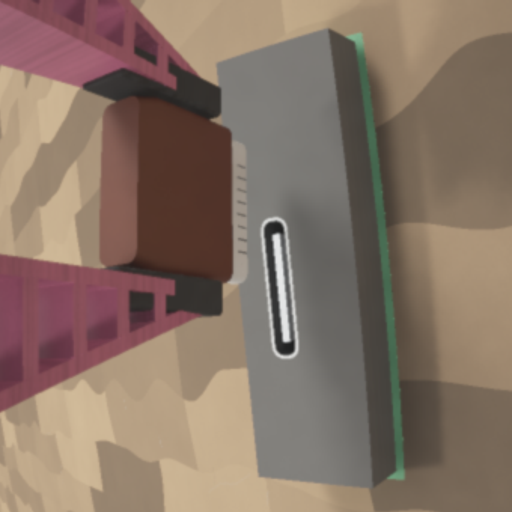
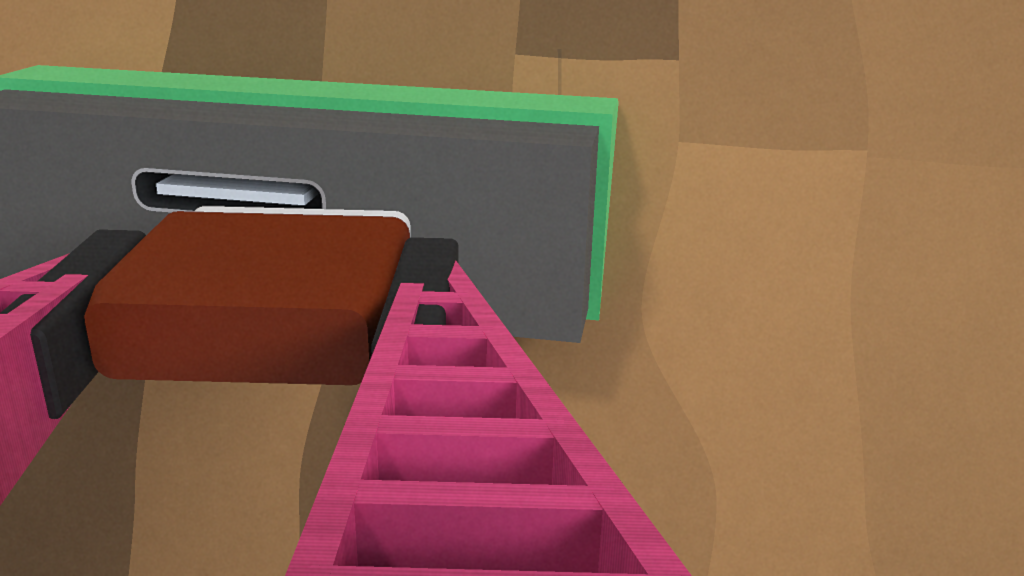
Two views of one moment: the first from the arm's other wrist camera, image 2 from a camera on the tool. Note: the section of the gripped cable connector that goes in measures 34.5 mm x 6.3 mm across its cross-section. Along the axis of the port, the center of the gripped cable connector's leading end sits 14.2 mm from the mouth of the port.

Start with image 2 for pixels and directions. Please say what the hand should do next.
Swing the gripped cable connector's rear end 9 degrees left, pivoting on its leading end. Move the gripped cable connector 19 mm left. Then guide it straight in.
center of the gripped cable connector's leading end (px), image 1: (236, 212)
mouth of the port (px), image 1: (279, 288)
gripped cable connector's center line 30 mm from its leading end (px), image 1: (150, 188)
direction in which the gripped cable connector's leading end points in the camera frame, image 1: [0.57, -0.01, 0.82]
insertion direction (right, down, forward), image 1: [0.59, -0.16, 0.79]
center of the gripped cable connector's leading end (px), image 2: (301, 226)
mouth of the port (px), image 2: (227, 195)
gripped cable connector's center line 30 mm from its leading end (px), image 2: (249, 311)
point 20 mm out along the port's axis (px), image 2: (170, 233)
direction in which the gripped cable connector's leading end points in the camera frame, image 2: [0.02, -0.42, 0.91]
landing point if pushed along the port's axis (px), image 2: (332, 199)
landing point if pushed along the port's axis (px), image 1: (269, 213)

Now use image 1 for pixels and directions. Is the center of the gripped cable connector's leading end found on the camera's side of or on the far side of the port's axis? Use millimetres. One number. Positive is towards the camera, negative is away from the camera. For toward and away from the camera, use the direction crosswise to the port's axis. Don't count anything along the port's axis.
-2
